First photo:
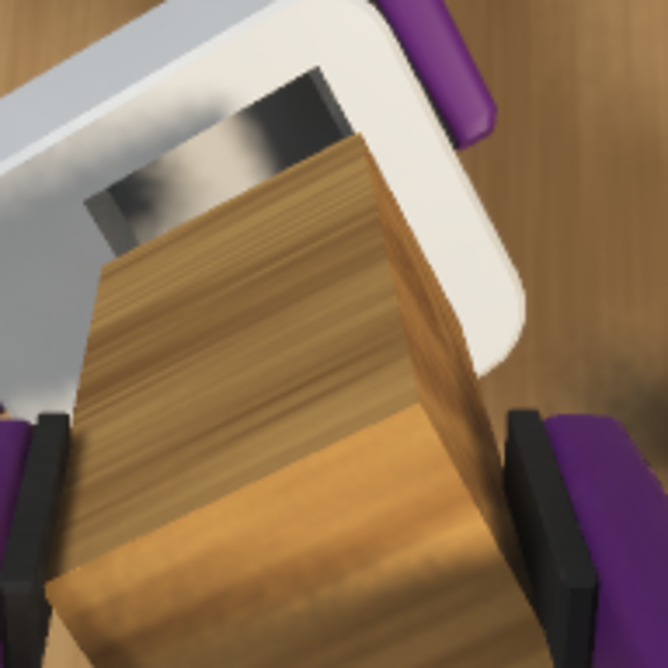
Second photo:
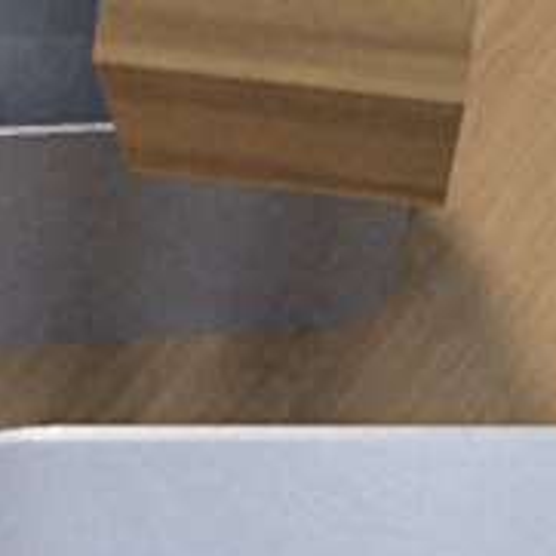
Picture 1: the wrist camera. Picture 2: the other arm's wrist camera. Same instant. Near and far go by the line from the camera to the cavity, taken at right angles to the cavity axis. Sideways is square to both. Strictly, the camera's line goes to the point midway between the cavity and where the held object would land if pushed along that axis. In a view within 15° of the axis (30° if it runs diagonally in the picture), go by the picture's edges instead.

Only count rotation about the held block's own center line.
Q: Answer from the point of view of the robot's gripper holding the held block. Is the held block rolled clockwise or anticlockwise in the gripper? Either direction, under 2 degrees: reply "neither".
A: anticlockwise

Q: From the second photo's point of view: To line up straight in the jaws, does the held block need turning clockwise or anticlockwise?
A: anticlockwise

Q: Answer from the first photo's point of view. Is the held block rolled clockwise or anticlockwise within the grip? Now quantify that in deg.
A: 28 degrees anticlockwise

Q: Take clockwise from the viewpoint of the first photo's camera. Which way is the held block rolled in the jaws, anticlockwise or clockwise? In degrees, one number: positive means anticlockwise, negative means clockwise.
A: 28
